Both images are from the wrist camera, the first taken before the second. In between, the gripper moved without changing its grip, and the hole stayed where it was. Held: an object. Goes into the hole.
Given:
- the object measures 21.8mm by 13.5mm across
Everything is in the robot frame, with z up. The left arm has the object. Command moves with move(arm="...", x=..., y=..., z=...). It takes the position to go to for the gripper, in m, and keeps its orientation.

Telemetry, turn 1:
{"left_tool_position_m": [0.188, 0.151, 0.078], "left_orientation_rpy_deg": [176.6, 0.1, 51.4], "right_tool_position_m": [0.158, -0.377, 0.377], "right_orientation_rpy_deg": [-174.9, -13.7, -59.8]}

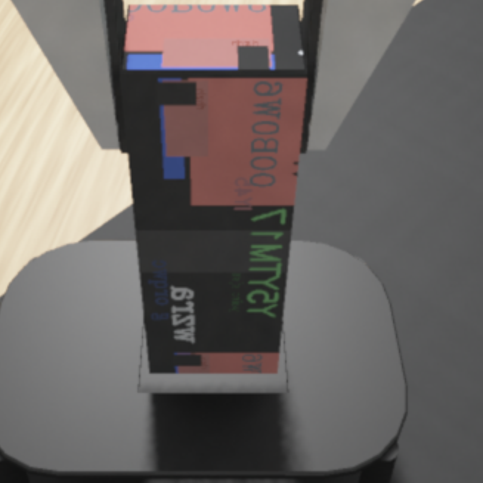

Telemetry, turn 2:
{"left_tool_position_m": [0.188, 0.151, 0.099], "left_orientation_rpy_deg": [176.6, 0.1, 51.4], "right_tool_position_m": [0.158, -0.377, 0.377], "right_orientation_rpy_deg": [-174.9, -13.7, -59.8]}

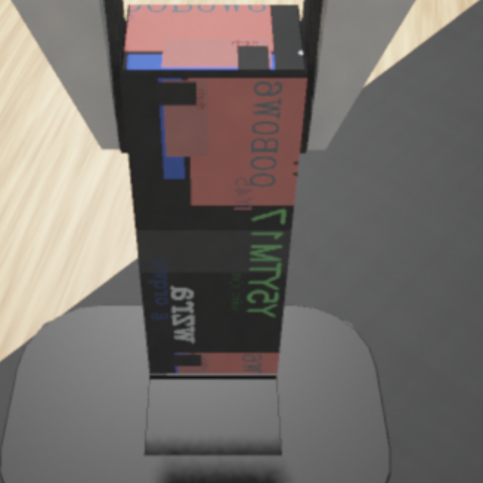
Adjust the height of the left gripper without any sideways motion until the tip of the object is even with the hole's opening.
move(arm="left", x=0.188, y=0.151, z=0.078)
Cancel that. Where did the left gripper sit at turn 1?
[0.188, 0.151, 0.078]
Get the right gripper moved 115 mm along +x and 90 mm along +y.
move(arm="right", x=0.273, y=-0.287, z=0.377)
